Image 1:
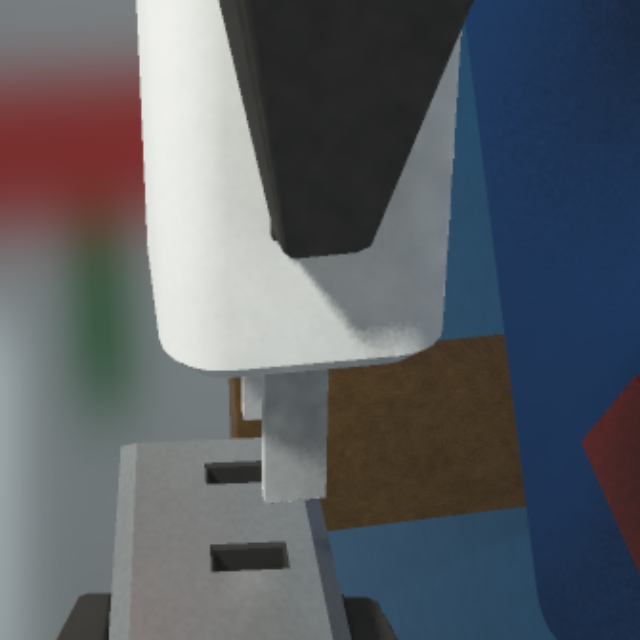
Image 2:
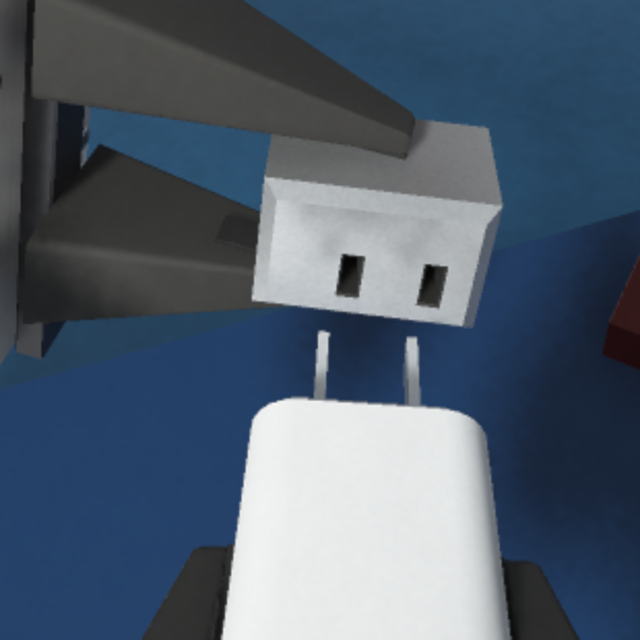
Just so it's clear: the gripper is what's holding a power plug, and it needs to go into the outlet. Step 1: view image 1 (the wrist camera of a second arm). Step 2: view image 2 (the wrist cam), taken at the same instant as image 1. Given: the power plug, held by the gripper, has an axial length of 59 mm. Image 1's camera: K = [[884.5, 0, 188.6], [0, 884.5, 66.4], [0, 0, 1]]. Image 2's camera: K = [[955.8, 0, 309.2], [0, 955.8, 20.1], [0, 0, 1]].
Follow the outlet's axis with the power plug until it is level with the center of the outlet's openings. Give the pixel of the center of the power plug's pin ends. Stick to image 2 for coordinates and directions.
(367, 297)

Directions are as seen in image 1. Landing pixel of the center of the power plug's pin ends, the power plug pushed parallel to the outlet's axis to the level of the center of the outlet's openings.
(280, 532)

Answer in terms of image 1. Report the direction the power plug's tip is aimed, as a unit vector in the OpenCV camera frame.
[0.03, 0.96, 0.29]

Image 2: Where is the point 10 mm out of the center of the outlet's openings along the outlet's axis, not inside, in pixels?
(392, 329)

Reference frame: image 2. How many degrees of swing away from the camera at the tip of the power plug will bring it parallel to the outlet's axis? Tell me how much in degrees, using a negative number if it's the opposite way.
0

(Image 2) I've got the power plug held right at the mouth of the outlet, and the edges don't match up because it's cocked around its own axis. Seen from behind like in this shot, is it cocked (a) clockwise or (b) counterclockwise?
b

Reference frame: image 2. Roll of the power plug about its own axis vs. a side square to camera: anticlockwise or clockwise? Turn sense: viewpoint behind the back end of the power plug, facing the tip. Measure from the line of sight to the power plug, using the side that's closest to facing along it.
Clockwise

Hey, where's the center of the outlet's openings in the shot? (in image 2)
(391, 281)

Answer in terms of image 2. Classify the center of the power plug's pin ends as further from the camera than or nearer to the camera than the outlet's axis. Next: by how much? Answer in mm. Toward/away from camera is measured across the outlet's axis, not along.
Further, 3.4 mm

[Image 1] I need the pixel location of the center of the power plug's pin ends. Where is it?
(281, 454)

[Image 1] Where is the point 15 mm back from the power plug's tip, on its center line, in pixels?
(281, 335)

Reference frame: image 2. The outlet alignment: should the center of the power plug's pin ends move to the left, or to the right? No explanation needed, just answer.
Right

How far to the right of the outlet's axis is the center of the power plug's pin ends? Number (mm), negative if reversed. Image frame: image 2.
-3.7

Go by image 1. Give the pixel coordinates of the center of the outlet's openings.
(244, 511)

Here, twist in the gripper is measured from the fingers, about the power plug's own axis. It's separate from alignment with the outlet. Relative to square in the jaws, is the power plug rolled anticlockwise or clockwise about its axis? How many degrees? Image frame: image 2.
Clockwise, 3 deg

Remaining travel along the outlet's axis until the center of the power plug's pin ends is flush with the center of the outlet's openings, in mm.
10.5 mm

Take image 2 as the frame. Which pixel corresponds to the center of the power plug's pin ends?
(366, 348)

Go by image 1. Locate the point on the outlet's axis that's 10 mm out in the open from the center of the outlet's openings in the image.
(243, 439)

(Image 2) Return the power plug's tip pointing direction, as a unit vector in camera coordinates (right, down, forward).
[0.06, -0.45, 0.89]
